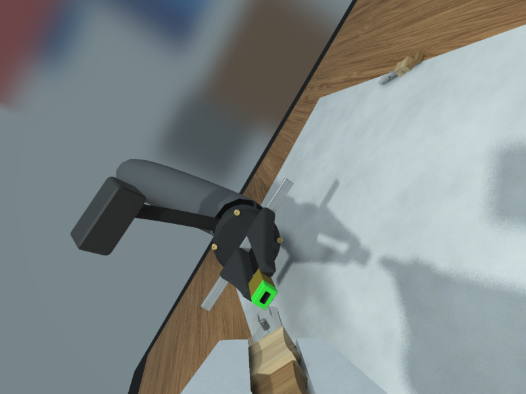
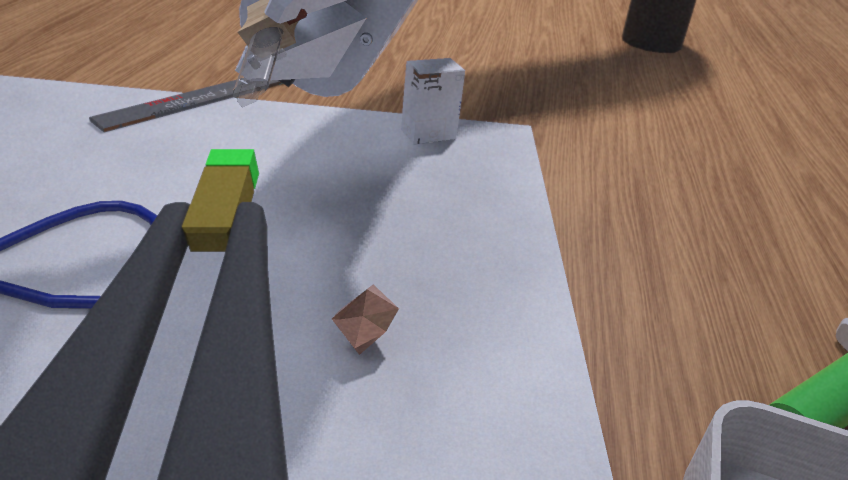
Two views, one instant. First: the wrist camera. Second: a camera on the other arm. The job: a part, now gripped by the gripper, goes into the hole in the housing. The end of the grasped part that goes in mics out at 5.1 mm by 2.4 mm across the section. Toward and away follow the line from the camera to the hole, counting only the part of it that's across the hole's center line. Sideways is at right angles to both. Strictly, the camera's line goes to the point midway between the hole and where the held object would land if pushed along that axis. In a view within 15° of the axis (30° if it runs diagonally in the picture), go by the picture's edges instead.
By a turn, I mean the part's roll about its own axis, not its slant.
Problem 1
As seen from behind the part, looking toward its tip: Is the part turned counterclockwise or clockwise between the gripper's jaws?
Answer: counterclockwise
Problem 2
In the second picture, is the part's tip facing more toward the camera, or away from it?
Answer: toward
